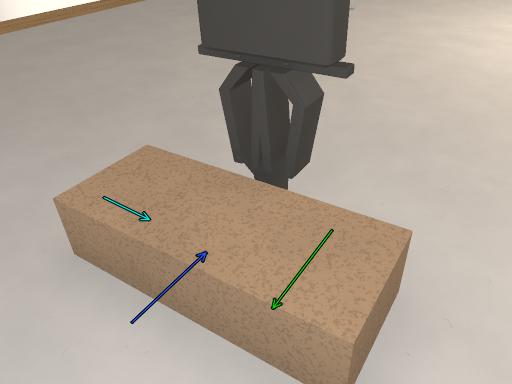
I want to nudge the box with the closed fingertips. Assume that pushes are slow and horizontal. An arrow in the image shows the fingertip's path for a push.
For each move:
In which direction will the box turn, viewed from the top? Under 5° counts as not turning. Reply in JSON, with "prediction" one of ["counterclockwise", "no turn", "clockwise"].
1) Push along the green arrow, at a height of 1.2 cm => {"prediction": "clockwise"}
